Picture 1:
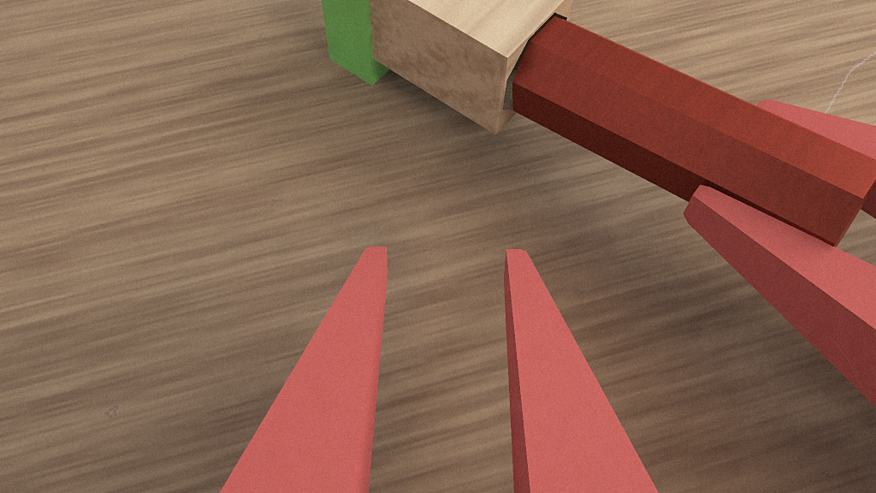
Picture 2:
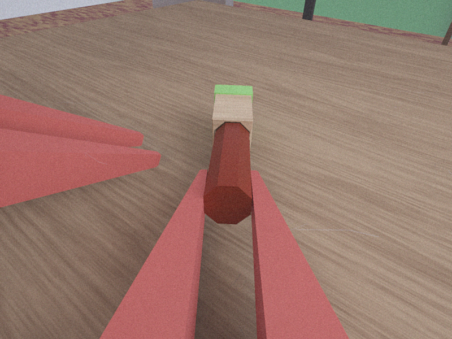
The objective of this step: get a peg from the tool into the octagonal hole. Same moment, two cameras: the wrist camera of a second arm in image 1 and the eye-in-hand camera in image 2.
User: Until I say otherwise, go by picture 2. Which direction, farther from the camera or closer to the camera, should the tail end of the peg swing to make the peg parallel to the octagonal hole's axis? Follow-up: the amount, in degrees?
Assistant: farther, 7°
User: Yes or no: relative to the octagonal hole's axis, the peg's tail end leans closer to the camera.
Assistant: yes
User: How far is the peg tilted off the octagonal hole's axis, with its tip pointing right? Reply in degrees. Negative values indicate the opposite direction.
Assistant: 1
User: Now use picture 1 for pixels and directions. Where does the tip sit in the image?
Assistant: [541, 66]
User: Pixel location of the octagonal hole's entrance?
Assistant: [535, 63]
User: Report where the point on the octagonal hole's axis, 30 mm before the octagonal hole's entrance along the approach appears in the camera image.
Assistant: [649, 129]
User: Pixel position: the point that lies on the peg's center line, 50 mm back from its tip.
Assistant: [745, 165]
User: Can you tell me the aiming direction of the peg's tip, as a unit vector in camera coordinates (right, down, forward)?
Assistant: [-0.77, -0.49, 0.40]
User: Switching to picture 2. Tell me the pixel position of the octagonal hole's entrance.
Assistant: [231, 137]
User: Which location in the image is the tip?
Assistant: [232, 138]
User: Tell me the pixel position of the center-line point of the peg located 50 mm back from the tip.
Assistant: [229, 179]
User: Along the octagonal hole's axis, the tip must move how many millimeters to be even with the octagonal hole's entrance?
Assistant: 1.6 mm
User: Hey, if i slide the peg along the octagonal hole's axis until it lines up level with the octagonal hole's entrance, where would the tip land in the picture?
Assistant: [232, 137]
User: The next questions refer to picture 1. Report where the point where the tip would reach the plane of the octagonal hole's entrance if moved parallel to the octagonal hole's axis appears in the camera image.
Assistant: [535, 62]
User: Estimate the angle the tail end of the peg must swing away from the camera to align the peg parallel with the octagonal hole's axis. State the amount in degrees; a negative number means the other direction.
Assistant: 6
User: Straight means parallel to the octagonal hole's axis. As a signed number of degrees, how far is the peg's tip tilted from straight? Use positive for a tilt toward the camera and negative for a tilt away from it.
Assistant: -6°
